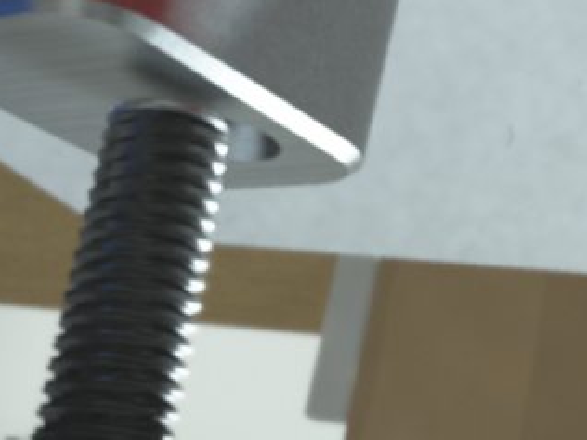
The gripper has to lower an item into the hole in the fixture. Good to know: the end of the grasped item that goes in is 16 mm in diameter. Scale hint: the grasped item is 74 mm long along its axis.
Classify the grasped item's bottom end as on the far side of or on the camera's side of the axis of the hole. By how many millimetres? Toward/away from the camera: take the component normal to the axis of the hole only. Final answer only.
Camera's side, 10.0 mm
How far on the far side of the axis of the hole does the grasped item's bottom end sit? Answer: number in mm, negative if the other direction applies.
-10.0
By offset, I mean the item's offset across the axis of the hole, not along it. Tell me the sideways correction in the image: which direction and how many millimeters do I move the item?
Right, 6.8 mm
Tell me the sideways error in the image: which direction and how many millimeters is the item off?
Left, 6.8 mm
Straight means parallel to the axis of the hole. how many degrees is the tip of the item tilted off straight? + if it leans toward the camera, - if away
-3°
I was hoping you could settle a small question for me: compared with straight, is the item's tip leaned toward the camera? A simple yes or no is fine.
No
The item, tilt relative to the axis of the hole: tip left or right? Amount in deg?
Left, 4°
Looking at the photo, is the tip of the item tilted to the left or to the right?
To the left.
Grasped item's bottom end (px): x=171, y=122
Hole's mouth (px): x=221, y=138
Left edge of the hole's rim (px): x=159, y=123
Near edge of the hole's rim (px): x=227, y=119
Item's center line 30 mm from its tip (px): x=120, y=358
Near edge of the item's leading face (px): x=175, y=100
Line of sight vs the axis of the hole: 72°
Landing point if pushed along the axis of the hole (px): x=176, y=102
